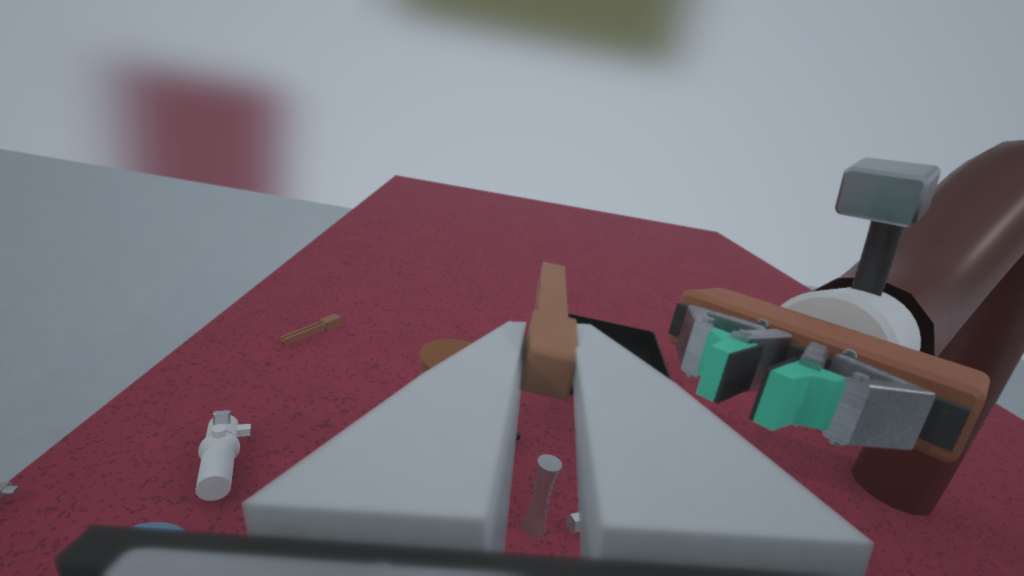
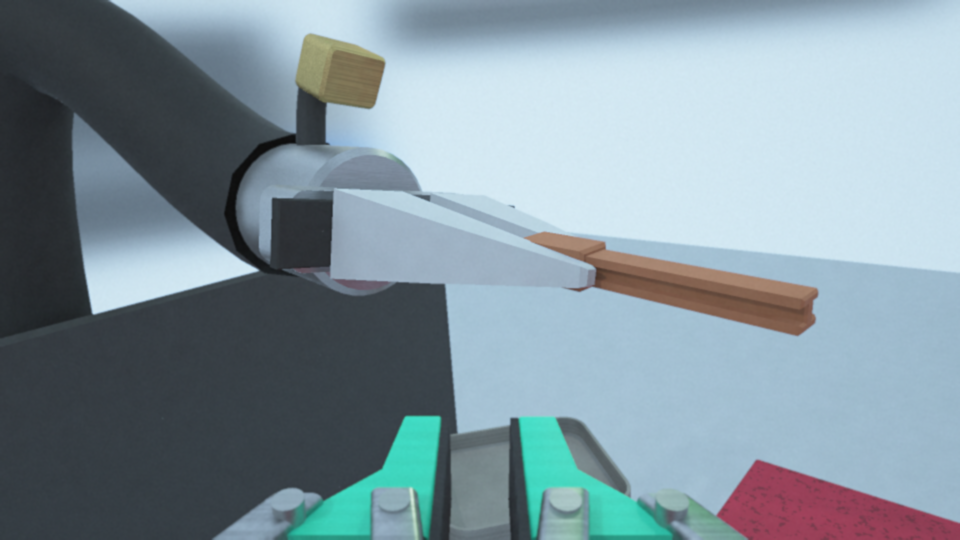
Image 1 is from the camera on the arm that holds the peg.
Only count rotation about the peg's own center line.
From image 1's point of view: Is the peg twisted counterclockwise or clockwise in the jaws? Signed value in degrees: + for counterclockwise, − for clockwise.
-12
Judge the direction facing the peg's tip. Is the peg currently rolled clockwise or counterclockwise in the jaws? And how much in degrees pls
12° counterclockwise
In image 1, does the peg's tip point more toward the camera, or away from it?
Away
